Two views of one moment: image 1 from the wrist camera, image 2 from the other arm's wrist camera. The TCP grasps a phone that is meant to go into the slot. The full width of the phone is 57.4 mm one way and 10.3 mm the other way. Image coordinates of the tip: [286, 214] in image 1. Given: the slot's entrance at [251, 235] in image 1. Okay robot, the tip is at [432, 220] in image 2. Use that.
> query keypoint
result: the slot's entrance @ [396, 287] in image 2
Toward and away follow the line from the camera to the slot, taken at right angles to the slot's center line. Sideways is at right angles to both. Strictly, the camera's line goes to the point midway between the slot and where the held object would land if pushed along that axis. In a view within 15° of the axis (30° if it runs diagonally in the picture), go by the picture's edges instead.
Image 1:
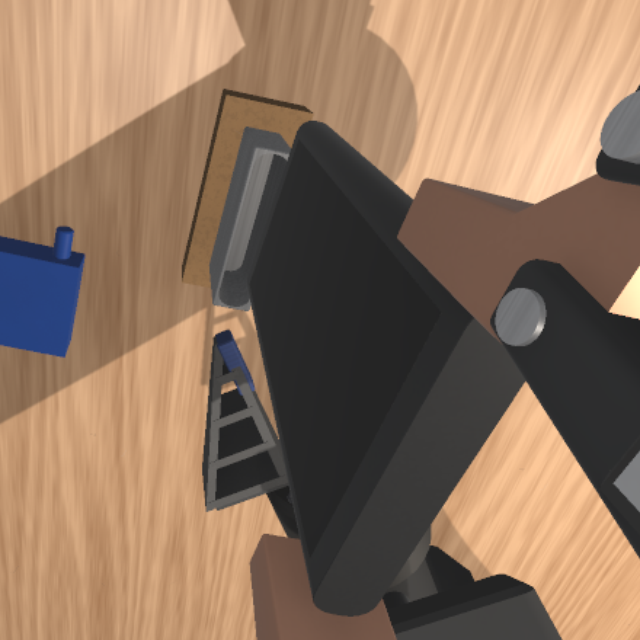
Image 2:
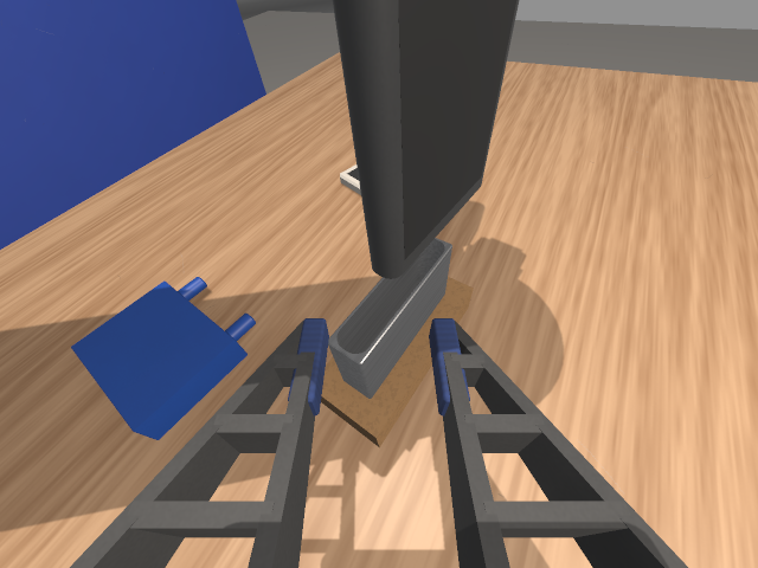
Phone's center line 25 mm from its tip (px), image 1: [302, 247]
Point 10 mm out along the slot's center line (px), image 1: [255, 246]
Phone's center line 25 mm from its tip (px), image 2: [437, 148]
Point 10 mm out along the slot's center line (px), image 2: [395, 269]
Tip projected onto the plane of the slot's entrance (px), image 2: [428, 262]
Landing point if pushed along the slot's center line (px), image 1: [276, 192]
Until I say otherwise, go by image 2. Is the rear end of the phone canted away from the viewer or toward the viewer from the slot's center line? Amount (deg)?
0°
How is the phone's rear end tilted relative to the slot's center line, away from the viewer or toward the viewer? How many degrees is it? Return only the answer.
0°
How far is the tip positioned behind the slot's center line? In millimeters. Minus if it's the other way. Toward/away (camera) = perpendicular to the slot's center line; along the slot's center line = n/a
12.4
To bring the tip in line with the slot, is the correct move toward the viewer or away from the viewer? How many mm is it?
Toward, 12.4 mm
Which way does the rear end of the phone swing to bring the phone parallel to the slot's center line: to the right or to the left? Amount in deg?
0°
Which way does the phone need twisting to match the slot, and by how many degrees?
Counterclockwise, 2°
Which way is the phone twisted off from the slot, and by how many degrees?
Clockwise, 2°
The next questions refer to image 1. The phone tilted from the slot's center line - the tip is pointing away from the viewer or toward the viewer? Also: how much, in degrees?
0°
